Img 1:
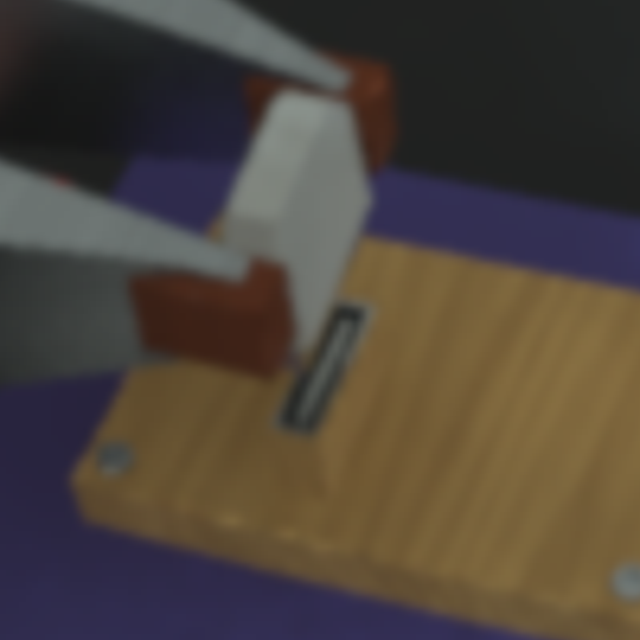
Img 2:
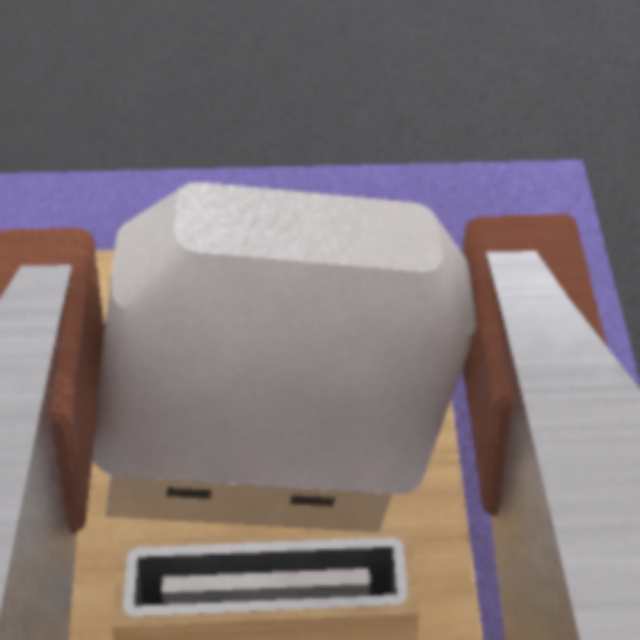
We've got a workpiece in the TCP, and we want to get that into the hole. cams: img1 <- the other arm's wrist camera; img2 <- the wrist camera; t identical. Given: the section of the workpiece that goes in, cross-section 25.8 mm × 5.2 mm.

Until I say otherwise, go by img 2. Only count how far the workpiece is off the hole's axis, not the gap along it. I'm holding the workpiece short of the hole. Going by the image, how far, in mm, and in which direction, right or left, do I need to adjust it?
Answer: 1.9 mm, right
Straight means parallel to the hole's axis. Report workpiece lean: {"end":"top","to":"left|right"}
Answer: {"end":"top","to":"right"}
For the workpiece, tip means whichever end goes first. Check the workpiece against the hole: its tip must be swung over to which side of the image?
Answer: Right
